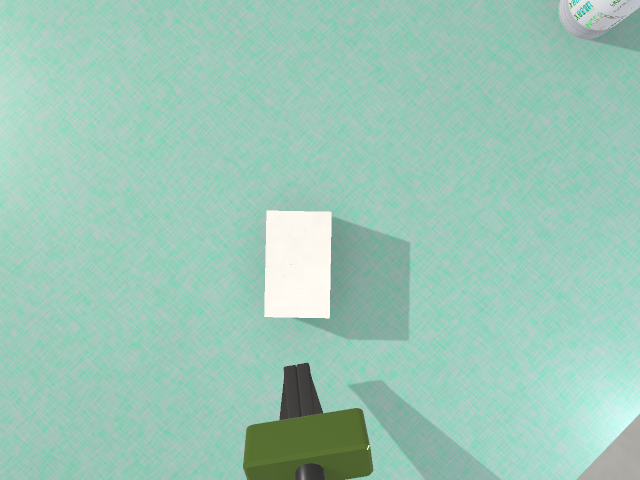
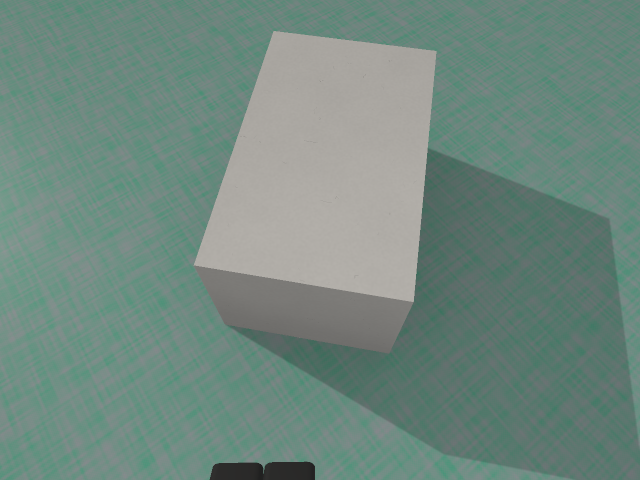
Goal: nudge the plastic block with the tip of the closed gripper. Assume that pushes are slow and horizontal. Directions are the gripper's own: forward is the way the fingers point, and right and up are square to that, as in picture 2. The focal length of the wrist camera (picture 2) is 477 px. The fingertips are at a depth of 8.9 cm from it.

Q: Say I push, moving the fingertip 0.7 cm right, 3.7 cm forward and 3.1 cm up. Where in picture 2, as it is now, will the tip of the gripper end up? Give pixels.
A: (302, 251)

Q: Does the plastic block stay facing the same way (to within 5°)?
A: Yes
